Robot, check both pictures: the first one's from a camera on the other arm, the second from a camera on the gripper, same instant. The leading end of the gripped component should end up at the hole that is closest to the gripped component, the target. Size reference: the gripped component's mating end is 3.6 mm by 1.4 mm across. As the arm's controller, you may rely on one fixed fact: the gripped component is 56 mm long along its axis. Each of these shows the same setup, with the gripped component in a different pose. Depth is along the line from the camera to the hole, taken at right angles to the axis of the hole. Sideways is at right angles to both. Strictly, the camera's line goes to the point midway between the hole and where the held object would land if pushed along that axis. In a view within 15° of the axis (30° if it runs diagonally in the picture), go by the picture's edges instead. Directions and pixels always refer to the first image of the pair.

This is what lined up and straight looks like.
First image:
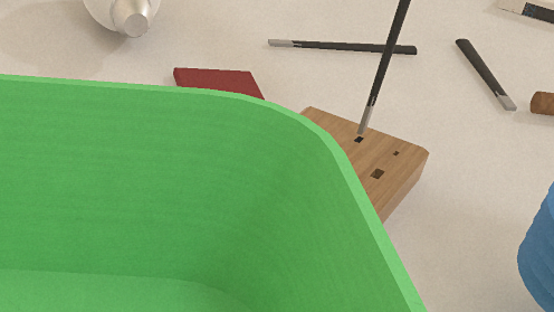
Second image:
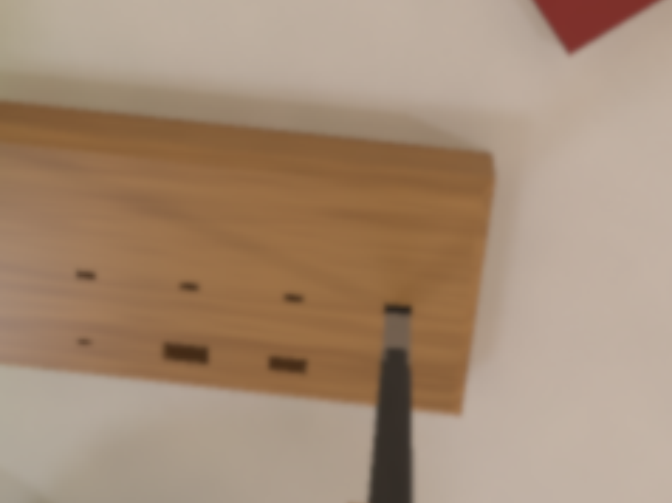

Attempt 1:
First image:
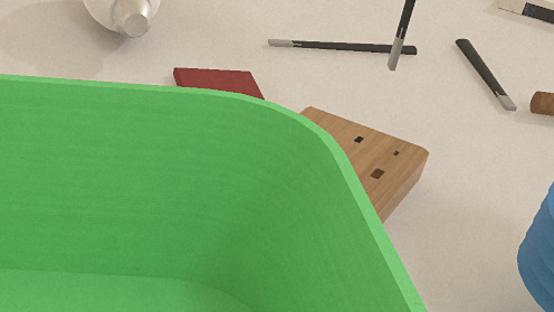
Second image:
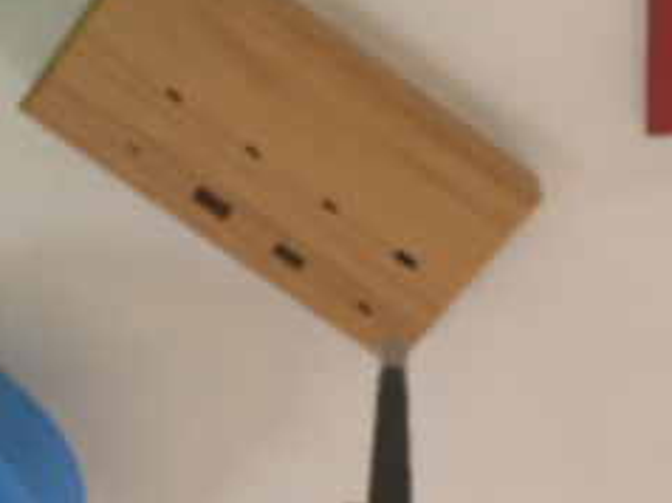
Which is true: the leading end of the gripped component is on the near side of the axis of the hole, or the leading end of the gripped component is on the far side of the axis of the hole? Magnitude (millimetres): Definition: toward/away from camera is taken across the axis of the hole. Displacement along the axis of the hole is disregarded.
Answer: 0.7 mm to the near side

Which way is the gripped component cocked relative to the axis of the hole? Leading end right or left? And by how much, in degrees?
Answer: 2° right
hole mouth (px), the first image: (358, 139)
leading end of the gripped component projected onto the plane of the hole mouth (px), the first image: (365, 142)
